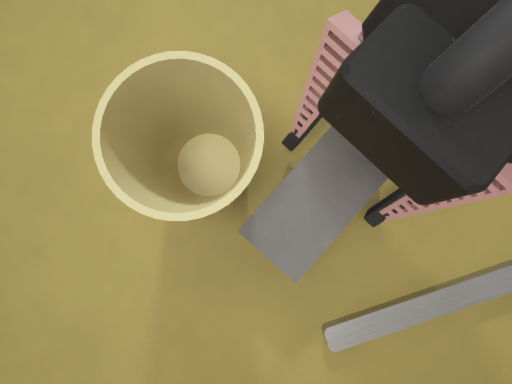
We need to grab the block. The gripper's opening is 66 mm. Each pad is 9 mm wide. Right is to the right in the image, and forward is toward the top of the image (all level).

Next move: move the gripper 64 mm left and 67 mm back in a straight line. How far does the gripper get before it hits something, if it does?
About 37 mm
